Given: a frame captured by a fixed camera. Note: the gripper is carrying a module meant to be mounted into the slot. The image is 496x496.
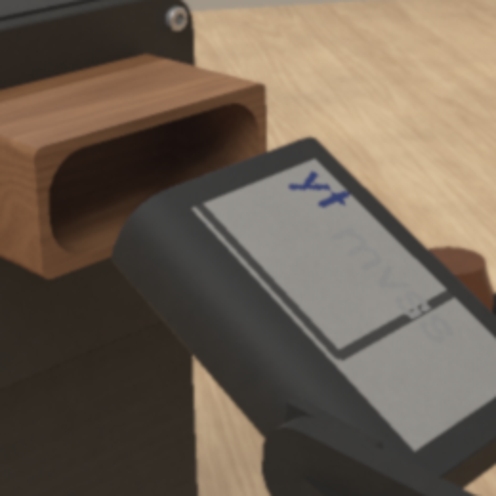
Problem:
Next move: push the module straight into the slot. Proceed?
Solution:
Not yet. Swing the module's rear end 25.2° toward the top of the picture and 18.2° toward the viewer, pivoting on its leading end. Move the module 3 mm toward the viewer. Then guide it straight in.
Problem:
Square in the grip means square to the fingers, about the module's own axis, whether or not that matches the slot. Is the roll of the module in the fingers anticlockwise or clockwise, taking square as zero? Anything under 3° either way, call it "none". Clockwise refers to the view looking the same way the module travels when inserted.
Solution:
none
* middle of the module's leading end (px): (219, 197)
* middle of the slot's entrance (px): (161, 175)
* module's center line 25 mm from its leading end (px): (318, 303)
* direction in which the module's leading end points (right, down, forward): [-0.62, -0.65, 0.44]
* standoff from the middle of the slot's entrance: 12 mm
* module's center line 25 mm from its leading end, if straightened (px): (330, 236)
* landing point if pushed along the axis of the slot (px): (170, 180)
